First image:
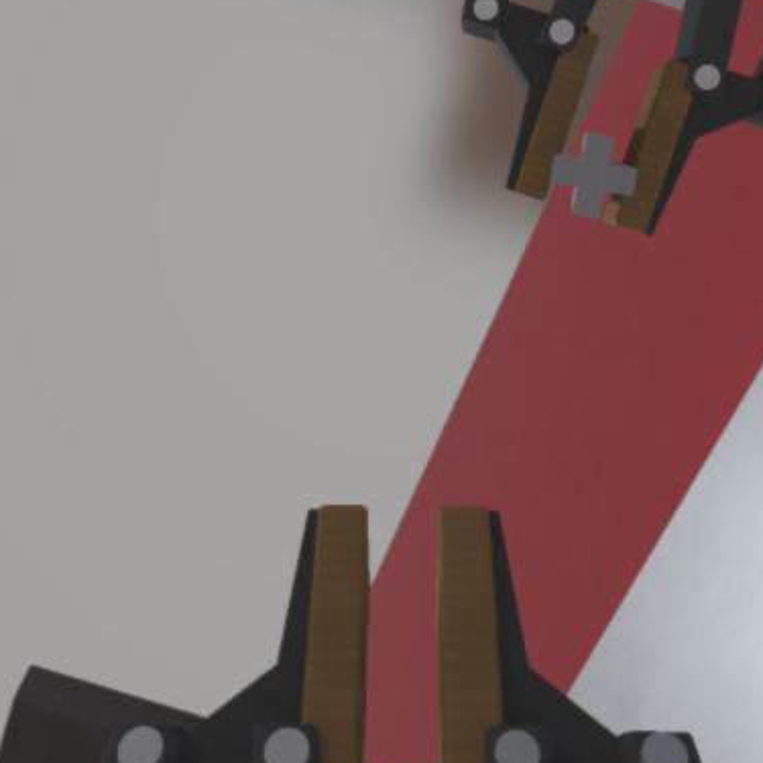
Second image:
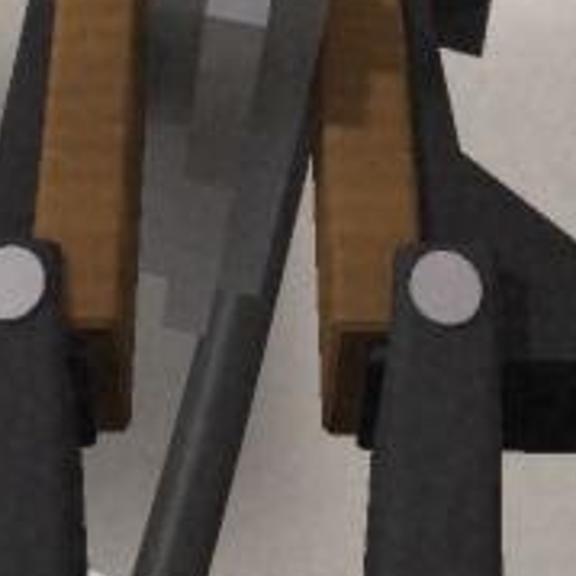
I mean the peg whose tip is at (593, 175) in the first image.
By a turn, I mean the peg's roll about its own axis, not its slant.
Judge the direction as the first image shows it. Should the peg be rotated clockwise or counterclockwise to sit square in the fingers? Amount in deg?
8 degrees clockwise
